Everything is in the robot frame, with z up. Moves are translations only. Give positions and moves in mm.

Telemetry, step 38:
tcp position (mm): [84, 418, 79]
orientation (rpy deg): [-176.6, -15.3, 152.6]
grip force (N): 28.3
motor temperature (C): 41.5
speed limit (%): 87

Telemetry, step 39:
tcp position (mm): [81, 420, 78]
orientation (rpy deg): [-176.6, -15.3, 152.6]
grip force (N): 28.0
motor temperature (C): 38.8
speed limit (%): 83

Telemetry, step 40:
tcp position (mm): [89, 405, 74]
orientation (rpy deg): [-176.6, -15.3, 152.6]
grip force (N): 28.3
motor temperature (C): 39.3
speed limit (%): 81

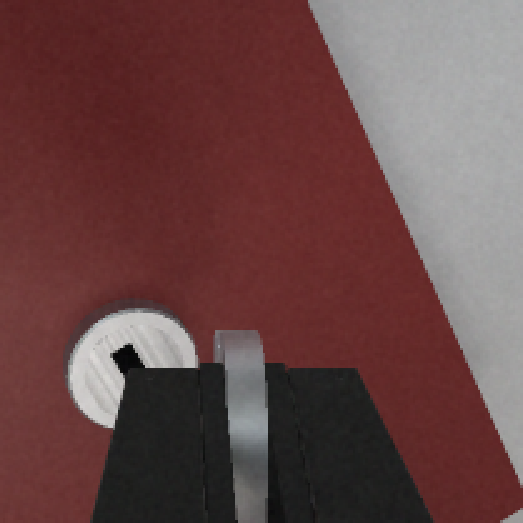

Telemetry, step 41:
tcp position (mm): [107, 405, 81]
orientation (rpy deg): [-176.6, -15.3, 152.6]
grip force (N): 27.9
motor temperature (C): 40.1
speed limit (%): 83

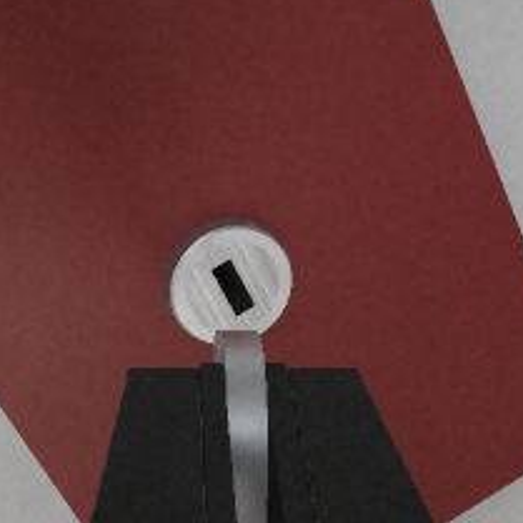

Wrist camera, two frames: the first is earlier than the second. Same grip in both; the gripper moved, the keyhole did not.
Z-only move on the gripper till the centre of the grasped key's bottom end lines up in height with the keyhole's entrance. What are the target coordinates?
[107, 405, 66]
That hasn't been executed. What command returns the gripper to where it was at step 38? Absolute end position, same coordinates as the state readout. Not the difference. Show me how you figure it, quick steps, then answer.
Now at [107, 405, 81]
Move by [-23, 13, -2]
x: 107 - 23 = 84
y: 405 + 13 = 418
z: 81 - 2 = 79
=> [84, 418, 79]
